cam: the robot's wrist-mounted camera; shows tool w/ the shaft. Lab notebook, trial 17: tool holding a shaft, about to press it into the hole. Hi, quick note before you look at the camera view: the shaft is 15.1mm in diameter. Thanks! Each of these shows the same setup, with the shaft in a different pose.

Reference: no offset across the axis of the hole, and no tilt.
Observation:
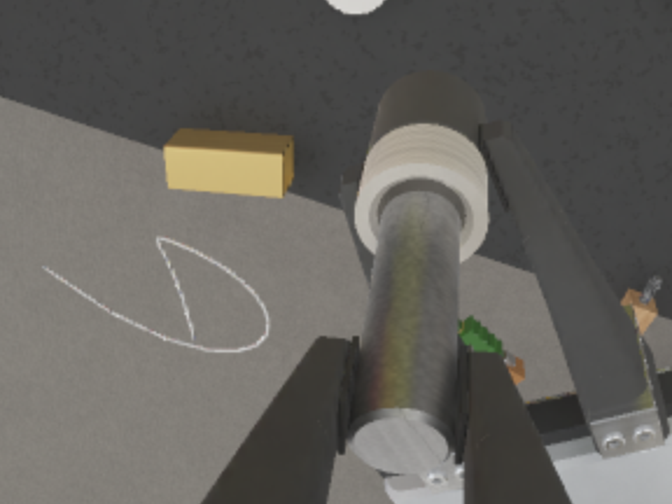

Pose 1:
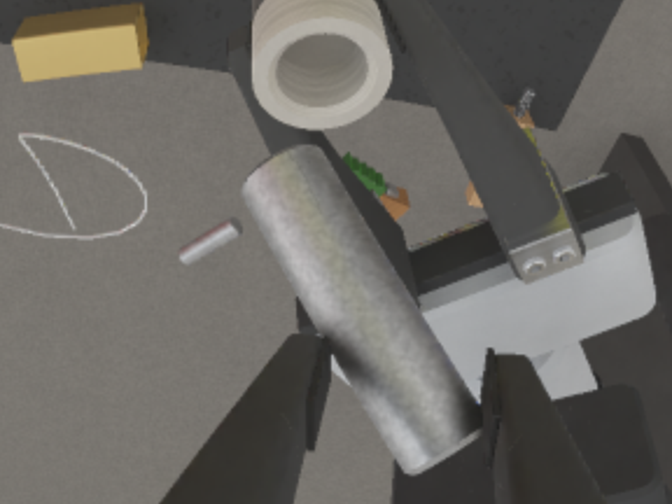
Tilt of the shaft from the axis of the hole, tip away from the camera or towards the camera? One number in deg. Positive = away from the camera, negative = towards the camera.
-22
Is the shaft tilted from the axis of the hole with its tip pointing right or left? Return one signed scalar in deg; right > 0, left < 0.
-22
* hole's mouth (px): [322, 76]
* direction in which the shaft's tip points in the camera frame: [-0.53, -0.83, 0.15]
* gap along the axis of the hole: 20.0 mm

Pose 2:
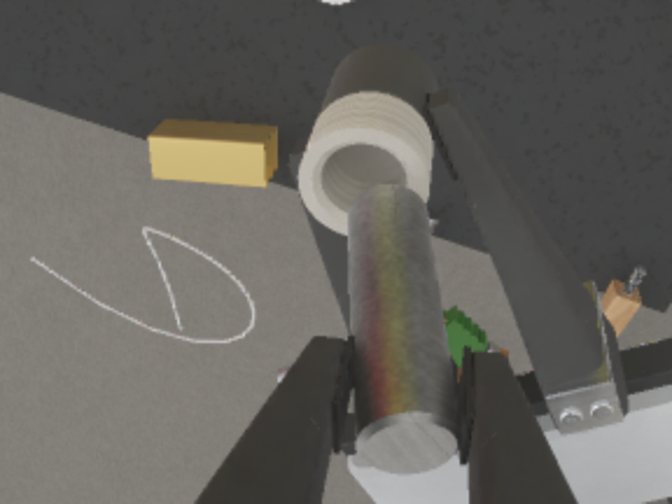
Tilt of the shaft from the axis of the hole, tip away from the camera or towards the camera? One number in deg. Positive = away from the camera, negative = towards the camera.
-1
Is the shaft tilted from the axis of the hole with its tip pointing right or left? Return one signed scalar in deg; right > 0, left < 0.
-9
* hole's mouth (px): [363, 185]
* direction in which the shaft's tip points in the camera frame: [-0.14, -0.67, 0.73]
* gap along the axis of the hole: 5.2 mm

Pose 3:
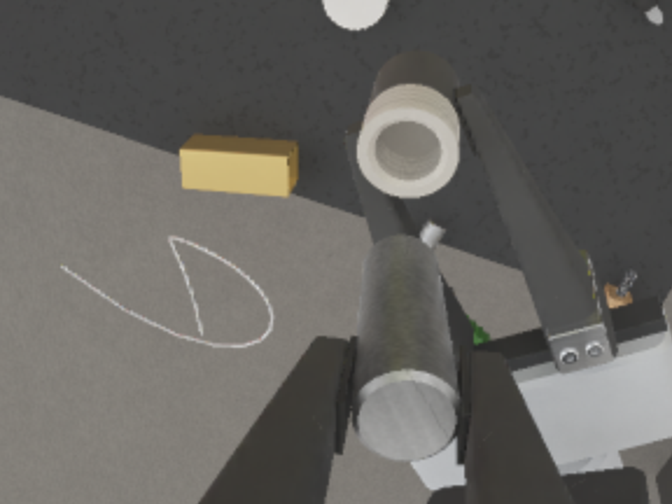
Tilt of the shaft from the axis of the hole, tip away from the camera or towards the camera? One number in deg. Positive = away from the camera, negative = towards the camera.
15
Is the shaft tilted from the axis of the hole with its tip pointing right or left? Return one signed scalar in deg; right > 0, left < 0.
-3
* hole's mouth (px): [407, 154]
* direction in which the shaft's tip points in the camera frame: [-0.11, -0.38, 0.92]
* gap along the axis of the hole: 47.4 mm

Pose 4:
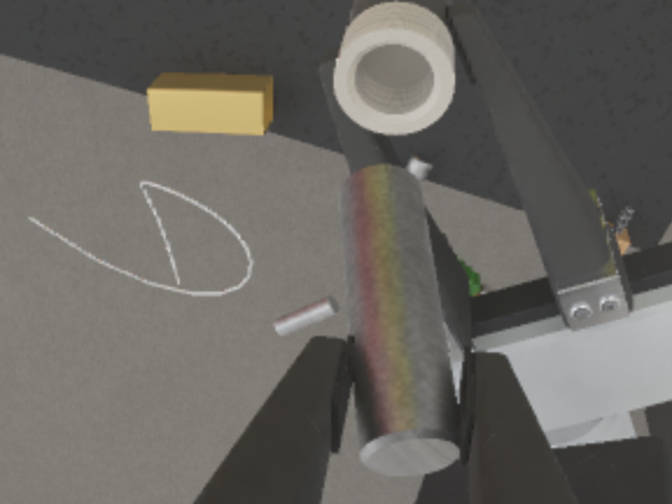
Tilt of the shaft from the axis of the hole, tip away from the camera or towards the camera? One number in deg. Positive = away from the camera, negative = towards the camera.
-8
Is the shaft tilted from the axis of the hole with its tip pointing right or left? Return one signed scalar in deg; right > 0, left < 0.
-9
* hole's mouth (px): [393, 83]
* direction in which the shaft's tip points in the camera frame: [-0.17, -0.77, 0.61]
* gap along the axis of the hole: 29.7 mm

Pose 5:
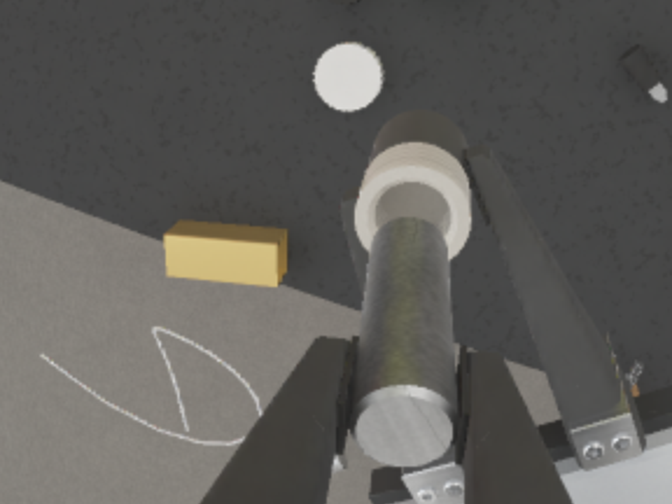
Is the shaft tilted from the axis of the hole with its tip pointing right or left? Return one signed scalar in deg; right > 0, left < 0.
-2
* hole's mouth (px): [412, 220]
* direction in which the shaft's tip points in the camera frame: [-0.06, -0.48, 0.87]
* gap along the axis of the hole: 18.6 mm
